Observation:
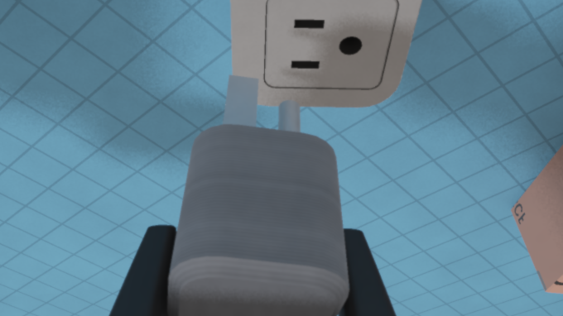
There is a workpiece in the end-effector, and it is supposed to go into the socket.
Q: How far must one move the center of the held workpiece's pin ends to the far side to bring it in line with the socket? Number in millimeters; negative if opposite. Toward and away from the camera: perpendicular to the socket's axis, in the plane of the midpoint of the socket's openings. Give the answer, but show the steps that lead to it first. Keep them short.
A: Leading end at (263, 103), socket at (327, 45)
Gap along the axis ≈ 22.4 mm
Pushed straight in, it lands at (263, 43)
Its miss has a component of 7.1 px to the near side
Scale that way ≈ 3.21 px/mm
Offset = 7.1 / 3.21 = 2.2 mm
Answer: 2.2
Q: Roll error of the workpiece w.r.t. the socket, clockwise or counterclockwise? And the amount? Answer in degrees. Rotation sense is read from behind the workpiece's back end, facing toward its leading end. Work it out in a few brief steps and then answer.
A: Across its leading end, its midline runs from (226, 98) to (299, 107)
Matched to the socket, that would run from (226, 101) to (300, 104)
So it's rolled about 7° clockwise
Answer: Clockwise, 7°
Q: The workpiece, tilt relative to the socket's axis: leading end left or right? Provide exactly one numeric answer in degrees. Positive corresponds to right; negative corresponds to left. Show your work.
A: Leading end at (263, 103)
30 mm back along its center line: (257, 215)
If it were straight, that would be at (262, 216)
The difference has a component of 4.3 px left
At about 5.57 px/mm, that's 4.3 / 5.57 = 0.8 mm
Its back end leans asin(0.8 / 30) = 2° that way, so its leading end points right
Answer: 2
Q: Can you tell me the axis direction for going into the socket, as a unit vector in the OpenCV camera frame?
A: [0.02, -0.68, 0.73]
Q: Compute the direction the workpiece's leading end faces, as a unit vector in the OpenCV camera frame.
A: [0.04, -0.68, 0.73]
